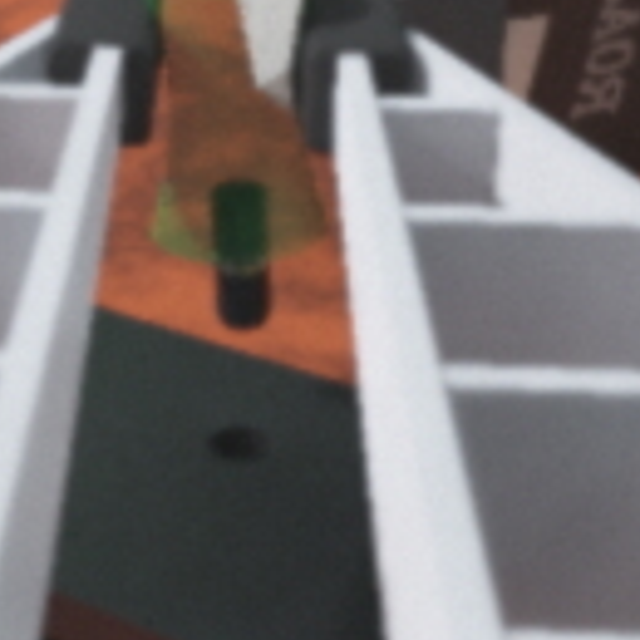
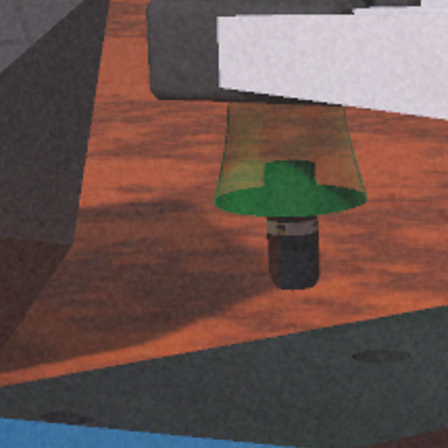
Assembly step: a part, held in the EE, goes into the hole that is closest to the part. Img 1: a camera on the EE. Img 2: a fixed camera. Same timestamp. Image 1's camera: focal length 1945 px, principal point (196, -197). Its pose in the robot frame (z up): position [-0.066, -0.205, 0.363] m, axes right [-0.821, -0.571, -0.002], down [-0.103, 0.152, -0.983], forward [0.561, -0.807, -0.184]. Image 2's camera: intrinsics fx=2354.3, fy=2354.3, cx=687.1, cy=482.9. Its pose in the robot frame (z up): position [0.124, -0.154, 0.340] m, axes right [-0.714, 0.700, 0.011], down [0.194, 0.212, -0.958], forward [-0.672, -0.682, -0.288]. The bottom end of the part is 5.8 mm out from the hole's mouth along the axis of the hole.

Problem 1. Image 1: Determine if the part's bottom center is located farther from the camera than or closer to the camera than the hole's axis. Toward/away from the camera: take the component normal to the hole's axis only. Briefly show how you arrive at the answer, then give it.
Image 1: bottom at (244, 321), hole at (242, 443)
Image 2: bottom at (295, 285), hole at (381, 356)
Let g be the gap along the axis, d the offset away from image 1's camera, and s the offset to the right in image 1
s ≈ 0.1 mm
In image 1 it looks 8.7 mm out along the axis: 0.88 g + 0.48 d = 8.7
In image 2 it looks -7.1 mm across the axis (right is positive): -0.94 d + 0.34 s = -7.1
Solving: g = 5.7 mm, d = 7.6 mm
Final answer: farther
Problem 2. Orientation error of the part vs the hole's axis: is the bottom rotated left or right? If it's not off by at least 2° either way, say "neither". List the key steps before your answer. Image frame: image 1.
Bottom at (244, 321)
20 mm back along its center line: (233, 66)
If it were straight, that would be at (245, 66)
The difference has a component of 12.3 px left
At about 13.67 px/mm, that's 12.3 / 13.67 = 0.9 mm
Its upper end leans asin(0.9 / 20) = 3° that way, so its bottom points right
Final answer: right
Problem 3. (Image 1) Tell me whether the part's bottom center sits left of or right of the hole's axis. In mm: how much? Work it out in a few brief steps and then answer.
Bottom at (244, 321), hole at (242, 443)
Gap along the axis ≈ 5.8 mm
Pushed straight in, it lands at (244, 392)
Its miss has a component of 2.0 px right
Scale that way ≈ 13.57 px/mm
Offset = 2.0 / 13.57 = 0.1 mm
Final answer: right, 0.1 mm
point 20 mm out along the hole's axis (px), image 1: (242, 179)
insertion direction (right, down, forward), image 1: [0.00, 0.98, 0.18]
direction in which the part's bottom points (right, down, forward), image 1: [0.05, 0.98, 0.19]
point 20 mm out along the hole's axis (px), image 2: (374, 122)
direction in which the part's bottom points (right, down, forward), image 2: [-0.01, 0.94, 0.33]
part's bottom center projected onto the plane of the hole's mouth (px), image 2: (298, 350)
